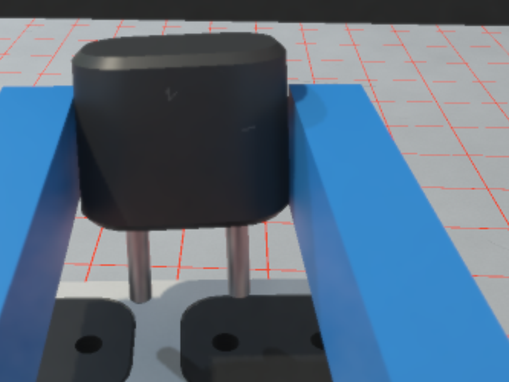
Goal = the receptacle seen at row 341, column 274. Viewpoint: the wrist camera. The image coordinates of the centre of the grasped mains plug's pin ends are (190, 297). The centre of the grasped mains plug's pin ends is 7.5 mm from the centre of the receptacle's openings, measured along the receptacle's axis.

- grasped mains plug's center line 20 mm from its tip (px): (185, 198)
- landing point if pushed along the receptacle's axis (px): (190, 330)

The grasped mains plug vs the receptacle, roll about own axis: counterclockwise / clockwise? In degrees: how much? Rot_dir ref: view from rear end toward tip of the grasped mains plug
0 deg

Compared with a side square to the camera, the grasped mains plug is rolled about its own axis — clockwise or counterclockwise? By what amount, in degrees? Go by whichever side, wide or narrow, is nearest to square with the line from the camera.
1 deg clockwise

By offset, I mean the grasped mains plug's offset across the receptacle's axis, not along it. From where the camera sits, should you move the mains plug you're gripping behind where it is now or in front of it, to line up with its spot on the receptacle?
In front

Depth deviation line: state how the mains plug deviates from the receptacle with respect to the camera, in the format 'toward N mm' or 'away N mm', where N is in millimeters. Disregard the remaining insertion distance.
away 2.6 mm

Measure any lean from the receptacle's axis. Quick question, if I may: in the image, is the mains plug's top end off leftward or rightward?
It is off 3° leftward.

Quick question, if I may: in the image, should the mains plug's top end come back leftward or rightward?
It should come back 3° rightward.

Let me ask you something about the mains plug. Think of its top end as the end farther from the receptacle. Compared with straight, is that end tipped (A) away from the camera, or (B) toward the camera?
A

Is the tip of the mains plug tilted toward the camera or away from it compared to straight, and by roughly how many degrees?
Toward the camera, 8°
